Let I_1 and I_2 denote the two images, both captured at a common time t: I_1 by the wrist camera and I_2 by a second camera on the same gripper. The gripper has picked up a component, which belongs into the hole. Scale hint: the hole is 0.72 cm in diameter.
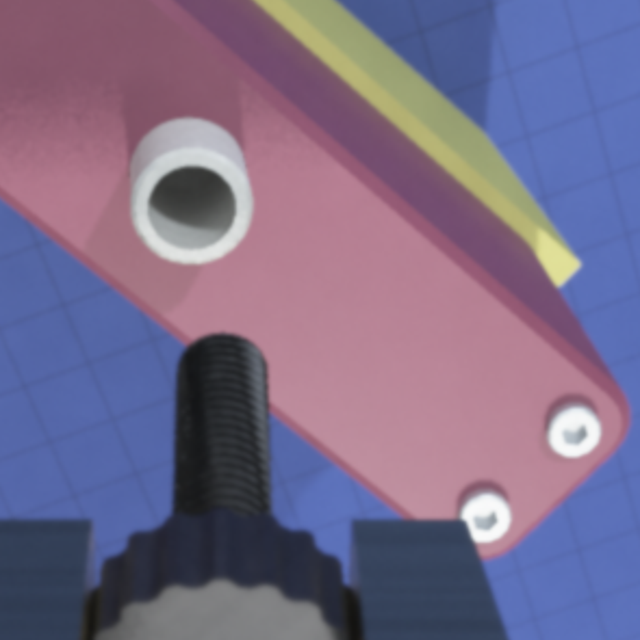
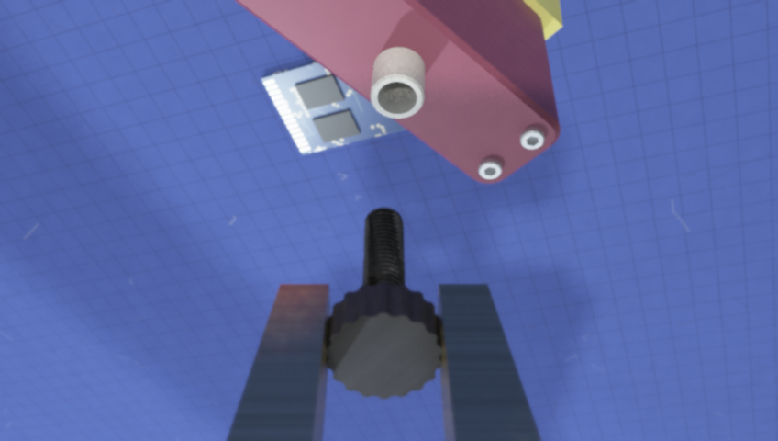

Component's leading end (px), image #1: (222, 368)
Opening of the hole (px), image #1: (192, 208)
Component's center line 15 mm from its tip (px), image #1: (222, 514)
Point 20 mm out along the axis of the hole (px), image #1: (202, 297)
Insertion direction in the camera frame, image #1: [-0.05, -0.39, 0.92]
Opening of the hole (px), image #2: (397, 98)
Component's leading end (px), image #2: (383, 222)
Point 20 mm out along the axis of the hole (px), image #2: (392, 171)
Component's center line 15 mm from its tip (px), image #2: (383, 284)
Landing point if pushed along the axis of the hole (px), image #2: (393, 96)
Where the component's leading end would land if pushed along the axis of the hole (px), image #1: (201, 211)
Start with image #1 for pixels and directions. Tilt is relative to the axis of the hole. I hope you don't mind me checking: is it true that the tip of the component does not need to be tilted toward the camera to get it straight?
Yes
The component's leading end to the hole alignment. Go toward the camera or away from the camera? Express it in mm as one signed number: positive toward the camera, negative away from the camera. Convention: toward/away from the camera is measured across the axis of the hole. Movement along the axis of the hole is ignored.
0
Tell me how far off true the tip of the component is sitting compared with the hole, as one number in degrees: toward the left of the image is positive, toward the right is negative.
-4°
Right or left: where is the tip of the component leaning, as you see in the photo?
right
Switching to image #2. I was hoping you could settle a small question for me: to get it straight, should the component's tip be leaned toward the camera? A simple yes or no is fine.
Yes
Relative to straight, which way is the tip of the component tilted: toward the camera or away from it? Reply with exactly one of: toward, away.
away
